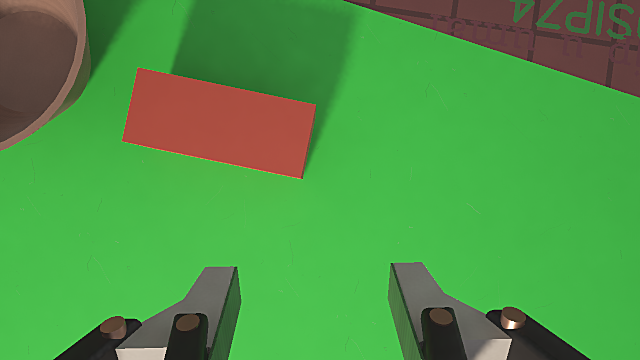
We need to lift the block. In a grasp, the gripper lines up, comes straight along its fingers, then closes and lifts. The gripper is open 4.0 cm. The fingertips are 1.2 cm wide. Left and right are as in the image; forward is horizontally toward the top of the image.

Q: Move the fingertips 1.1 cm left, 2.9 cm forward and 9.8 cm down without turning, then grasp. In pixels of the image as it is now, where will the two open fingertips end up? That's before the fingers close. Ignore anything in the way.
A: (254, 181) and (330, 179)

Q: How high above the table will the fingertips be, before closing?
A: 1.7 cm

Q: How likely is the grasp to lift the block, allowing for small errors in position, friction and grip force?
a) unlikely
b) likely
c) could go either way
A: a
